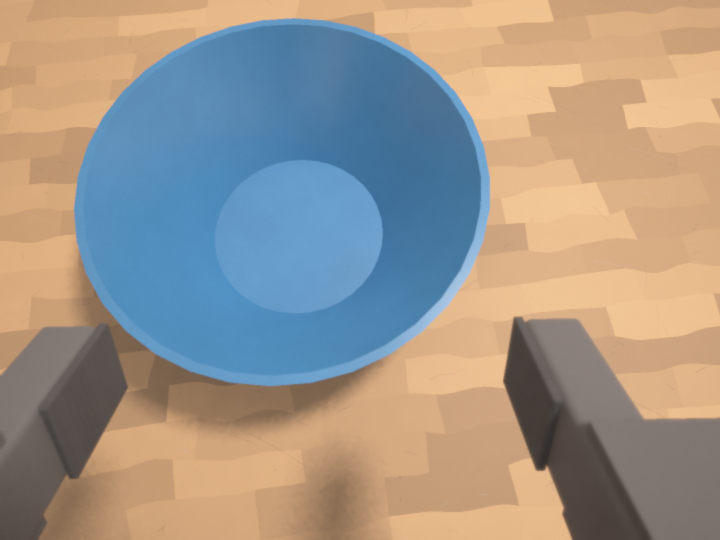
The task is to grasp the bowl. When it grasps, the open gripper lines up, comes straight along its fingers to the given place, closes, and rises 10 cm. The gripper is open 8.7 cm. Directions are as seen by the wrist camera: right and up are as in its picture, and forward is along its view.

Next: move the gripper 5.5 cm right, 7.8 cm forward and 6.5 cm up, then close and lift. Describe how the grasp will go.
The fingers miss it, and close on air.
